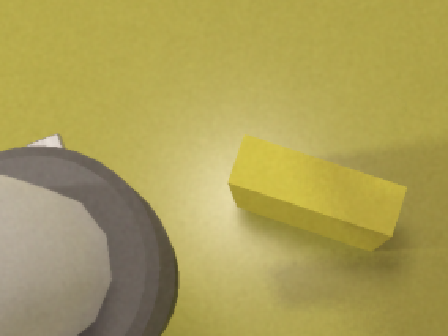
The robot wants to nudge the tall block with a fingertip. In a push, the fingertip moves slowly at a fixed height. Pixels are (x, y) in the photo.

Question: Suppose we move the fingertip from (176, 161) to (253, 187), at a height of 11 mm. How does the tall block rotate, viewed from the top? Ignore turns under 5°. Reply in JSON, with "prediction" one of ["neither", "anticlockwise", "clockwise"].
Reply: {"prediction": "neither"}

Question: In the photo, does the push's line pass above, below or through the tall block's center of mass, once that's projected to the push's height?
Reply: Through it

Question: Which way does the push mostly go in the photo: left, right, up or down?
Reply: right
